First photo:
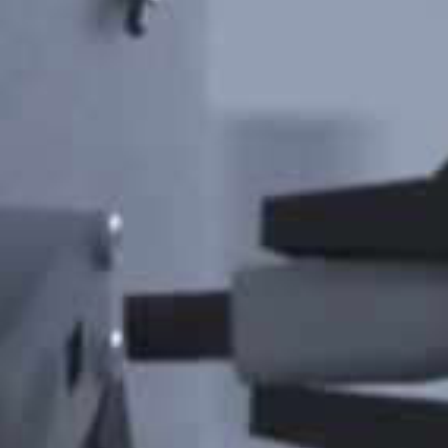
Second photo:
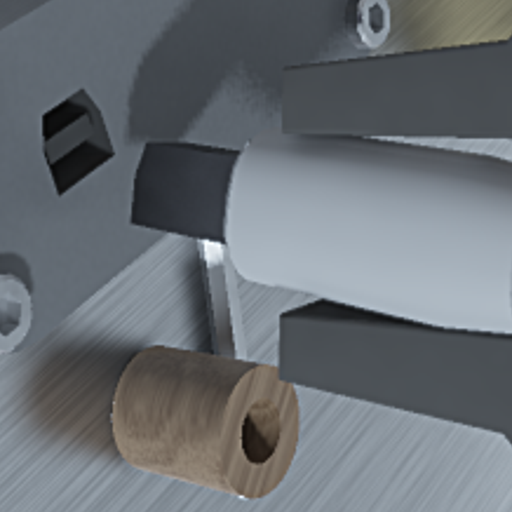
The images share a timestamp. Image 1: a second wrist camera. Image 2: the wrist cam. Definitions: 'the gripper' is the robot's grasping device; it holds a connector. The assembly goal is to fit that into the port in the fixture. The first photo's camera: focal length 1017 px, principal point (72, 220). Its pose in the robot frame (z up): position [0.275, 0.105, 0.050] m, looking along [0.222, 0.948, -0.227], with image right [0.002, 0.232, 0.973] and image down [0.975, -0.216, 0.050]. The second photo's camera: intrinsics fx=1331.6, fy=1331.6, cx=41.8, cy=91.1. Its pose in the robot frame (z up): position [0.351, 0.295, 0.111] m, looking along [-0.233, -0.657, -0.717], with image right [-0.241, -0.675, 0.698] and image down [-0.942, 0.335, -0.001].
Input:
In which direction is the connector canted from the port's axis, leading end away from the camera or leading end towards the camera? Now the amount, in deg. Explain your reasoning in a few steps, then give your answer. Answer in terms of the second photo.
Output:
If it were straight, the connector would be seen about 49° from end-on
It's seen about 53° from end-on
Its tail end leans 53 - 49 = 4° away from the camera, so its leading end points towards the camera
So: towards, 4°

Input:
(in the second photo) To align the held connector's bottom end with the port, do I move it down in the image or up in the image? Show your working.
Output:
Leading end at (160, 181), port at (75, 138)
Gap along the axis ≈ 7.0 mm
Pushed straight in, it lands at (103, 178)
Its miss has a component of 38.0 px down in the image
Scale that way ≈ 10.7 px/mm
Offset = 38.0 / 10.7 = 3.6 mm
So: up

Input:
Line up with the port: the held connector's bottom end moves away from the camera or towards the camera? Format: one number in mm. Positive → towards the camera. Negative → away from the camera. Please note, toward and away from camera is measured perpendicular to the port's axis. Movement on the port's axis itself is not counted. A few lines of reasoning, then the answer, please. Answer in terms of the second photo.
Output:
The second photo: leading end at (160, 181), port at (75, 138)
The first photo: leading end at (130, 330), port at (74, 359)
Let g be the gap along the axis, d the offset away from the second photo's camera, and s the offset downward in the second photo
s ≈ 3.5 mm
In the second photo it looks 7.8 mm out along the axis: 0.72 g + 0.7 d - 0.01 s = 7.8
In the first photo it looks 6.0 mm out along the axis: 0.98 g - 0.22 d + 0.01 s = 6.0
Solving: g = 7.0 mm, d = 4.0 mm
So: +4.0

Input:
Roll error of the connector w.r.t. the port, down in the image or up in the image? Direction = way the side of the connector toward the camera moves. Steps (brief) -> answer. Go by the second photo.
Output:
Across its leading end, its midline runs from (156, 221) to (163, 141)
Matched to the port, that would run from (167, 216) to (152, 146)
So it's rolled about 27° up in the image
So: up
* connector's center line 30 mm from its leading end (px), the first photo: (412, 320)
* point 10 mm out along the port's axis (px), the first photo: (159, 366)
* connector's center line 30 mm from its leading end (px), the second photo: (472, 240)
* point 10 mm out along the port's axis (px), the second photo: (157, 141)
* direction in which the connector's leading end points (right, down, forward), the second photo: [-0.73, -0.10, 0.68]
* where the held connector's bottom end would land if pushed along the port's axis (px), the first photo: (69, 325)

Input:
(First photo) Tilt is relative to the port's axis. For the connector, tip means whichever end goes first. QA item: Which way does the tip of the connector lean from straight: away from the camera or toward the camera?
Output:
The tip leans 3° away from the camera.

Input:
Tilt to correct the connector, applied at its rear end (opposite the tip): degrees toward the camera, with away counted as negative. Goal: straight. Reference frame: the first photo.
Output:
-3°

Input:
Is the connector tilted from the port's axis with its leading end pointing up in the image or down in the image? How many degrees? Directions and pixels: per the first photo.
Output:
down, 6°

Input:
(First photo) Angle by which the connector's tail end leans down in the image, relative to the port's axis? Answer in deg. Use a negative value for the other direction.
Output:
-6
